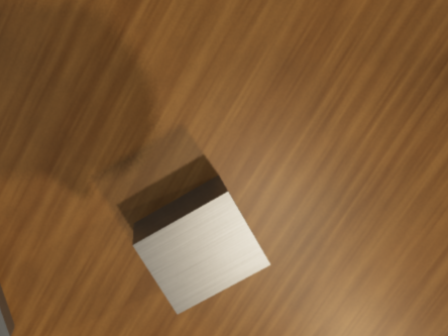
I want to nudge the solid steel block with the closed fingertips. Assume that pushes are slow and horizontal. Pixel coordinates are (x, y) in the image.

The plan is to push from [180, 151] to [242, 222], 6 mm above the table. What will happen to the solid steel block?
It slides, and turns clockwise by about 50° (seen from above).
